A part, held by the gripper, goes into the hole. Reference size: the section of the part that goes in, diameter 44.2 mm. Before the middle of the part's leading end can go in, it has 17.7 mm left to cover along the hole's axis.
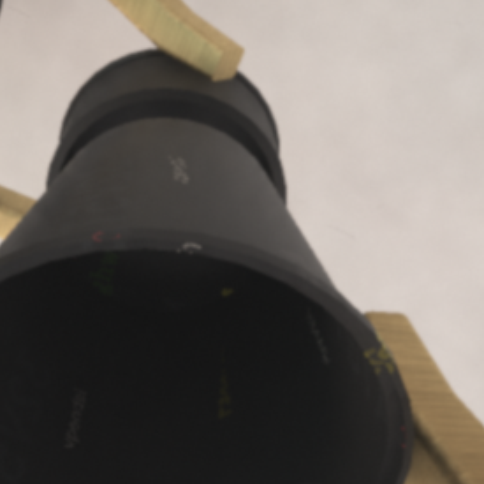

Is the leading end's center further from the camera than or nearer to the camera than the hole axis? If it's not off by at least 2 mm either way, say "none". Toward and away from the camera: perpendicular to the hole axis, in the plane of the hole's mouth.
nearer

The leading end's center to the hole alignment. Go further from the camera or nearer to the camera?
further

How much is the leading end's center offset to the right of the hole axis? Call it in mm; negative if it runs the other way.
0.1

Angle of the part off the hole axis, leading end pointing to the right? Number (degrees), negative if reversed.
0

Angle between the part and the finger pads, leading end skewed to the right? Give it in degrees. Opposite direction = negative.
0

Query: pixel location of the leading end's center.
(165, 222)

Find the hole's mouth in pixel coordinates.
(166, 203)

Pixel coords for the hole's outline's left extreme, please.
(56, 196)

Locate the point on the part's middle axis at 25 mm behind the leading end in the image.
(160, 299)

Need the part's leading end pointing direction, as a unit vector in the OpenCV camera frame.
[0.00, -0.46, 0.89]

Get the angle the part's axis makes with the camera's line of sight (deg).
30

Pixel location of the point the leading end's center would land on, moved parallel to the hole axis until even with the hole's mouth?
(168, 182)

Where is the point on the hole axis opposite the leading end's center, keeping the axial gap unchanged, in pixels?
(163, 245)

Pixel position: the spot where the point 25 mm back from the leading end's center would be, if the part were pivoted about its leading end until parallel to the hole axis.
(160, 298)
